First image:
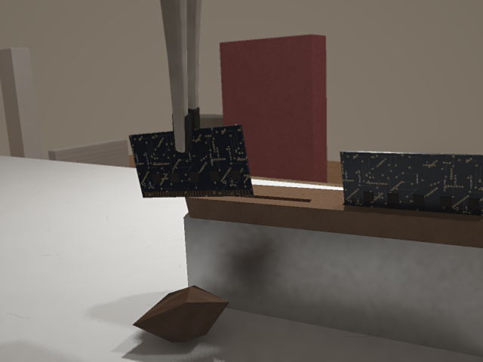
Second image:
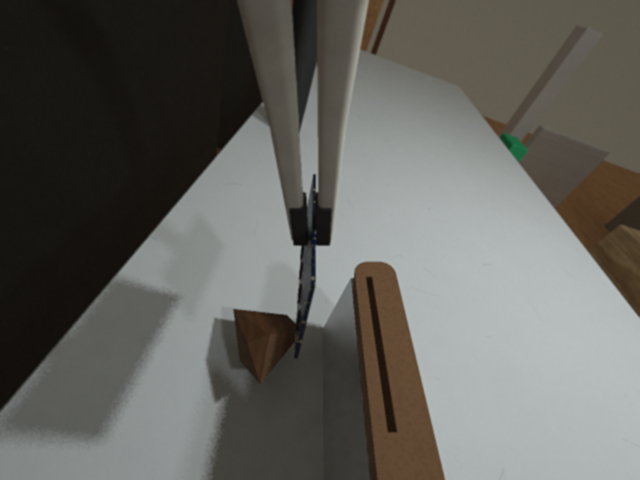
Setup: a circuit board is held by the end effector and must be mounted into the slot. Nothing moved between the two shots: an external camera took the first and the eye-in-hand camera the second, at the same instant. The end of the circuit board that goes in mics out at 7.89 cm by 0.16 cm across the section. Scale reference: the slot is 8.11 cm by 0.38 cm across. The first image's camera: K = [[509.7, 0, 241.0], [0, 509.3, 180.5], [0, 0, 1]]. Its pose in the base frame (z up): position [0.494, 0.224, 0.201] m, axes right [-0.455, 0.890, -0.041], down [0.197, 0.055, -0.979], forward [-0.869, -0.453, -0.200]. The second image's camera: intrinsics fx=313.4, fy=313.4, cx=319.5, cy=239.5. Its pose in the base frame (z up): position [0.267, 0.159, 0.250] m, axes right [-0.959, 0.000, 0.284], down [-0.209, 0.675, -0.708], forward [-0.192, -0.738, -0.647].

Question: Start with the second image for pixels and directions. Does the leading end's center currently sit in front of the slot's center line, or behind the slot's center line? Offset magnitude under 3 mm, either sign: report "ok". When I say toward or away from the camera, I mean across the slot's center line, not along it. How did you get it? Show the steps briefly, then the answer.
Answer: The second image: leading end at (300, 285), slot at (378, 339)
The first image: leading end at (195, 196), slot at (252, 196)
Let g be the gap along the axis, d the offset away from the second image's camera, and s the offset to the right in the second image
s ≈ -40.0 mm
In the second image it looks 13.4 mm out along the axis: 0.52 g + 0.83 d + 0.2 s = 13.4
In the first image it looks 6.0 mm out along the axis: 0.88 g + 0.27 d + 0.38 s = 6.0
Solving: g = 20.0 mm, d = 13.2 mm
So: Behind

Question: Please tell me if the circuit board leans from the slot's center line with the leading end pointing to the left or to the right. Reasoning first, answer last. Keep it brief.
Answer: Leading end at (300, 285)
30 mm back along its center line: (309, 236)
If it were straight, that would be at (296, 240)
The difference has a component of 11.8 px to the right
At about 2.32 px/mm, that's 11.8 / 2.32 = 5.1 mm
Its back end leans asin(5.1 / 30) = 10° that way, so its leading end points to the left
So: Left

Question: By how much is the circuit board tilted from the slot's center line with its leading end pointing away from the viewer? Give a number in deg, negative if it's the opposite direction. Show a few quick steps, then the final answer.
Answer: If it were straight, the circuit board would be seen about 39° from end-on
It's seen about 45° from end-on
Its back end leans 45 - 39 = 6° away from the viewer, so its leading end points toward the viewer
So: -6

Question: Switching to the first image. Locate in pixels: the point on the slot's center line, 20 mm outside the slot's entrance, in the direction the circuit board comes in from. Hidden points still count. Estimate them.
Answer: (247, 169)

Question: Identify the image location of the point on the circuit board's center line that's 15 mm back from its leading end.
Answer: (190, 172)

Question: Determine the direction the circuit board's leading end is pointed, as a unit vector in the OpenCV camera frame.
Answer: [0.17, 0.95, 0.25]

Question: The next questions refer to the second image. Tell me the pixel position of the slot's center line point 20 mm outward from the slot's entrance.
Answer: (384, 315)

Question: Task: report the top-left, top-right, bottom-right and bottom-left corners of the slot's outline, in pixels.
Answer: (365, 276), (372, 276), (397, 432), (387, 432)

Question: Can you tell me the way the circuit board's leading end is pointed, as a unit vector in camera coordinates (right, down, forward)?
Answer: [-0.18, 0.78, 0.59]

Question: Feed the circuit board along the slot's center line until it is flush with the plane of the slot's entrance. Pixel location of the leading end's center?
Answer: (301, 309)

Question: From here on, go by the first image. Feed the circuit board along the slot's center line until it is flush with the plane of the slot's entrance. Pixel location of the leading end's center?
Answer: (201, 225)

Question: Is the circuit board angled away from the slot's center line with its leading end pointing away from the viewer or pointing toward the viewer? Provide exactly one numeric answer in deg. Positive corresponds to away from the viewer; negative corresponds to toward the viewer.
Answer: -12
